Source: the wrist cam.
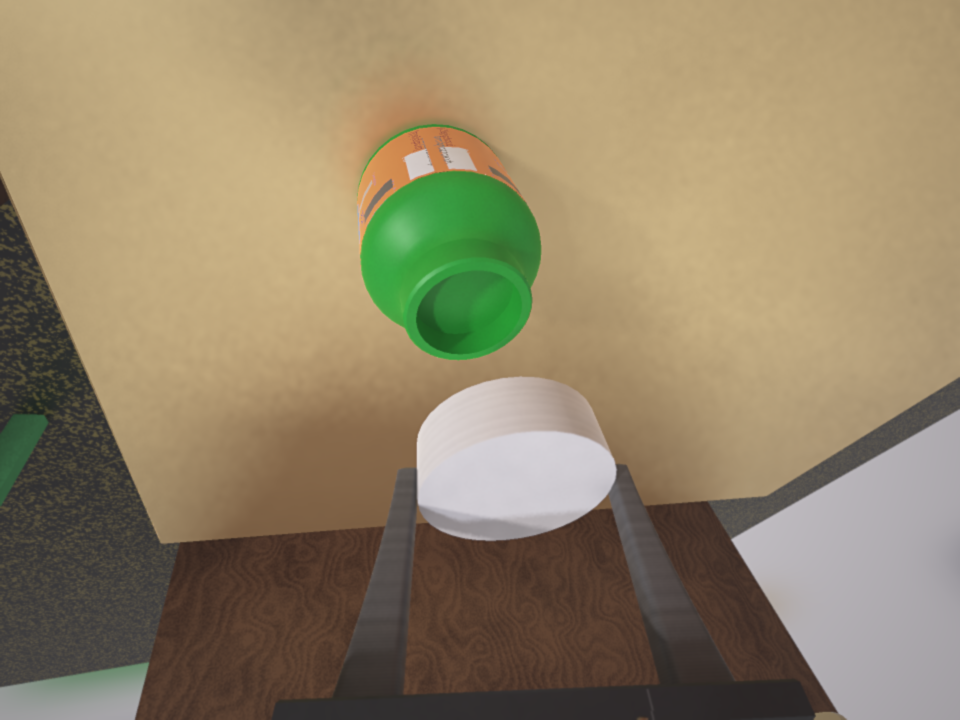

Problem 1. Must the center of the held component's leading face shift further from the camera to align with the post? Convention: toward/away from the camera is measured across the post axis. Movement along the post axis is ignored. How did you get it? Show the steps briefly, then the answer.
Leading end at [506, 440], post at [470, 316]
Gap along the axis ≈ 51.2 mm
Pushed straight on, it lands at [472, 329]
Its miss has a component of 13.6 px further from the camera
Scale that way ≈ 1.91 px/mm
Offset = 13.6 / 1.91 = 7.1 mm
Answer: no
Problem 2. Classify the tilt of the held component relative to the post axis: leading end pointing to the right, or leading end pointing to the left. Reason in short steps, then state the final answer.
Leading end at [506, 440]
10 mm back along its center line: [512, 467]
If it were straight, that would be at [515, 468]
The difference has a component of 2.5 px to the left
At about 3.42 px/mm, that's 2.5 / 3.42 = 0.7 mm
Its back end leans asin(0.7 / 10) = 4° that way, so its leading end points to the right
Answer: right
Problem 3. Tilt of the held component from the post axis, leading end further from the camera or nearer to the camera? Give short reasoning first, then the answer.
If it were straight, the held component would be seen about 60° from end-on
It's seen about 54° from end-on
Its back end leans 60 - 54 = 6° nearer to the camera, so its leading end points further from the camera
Answer: further
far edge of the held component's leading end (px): [520, 484]
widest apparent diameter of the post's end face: 127 px
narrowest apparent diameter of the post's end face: 95 px
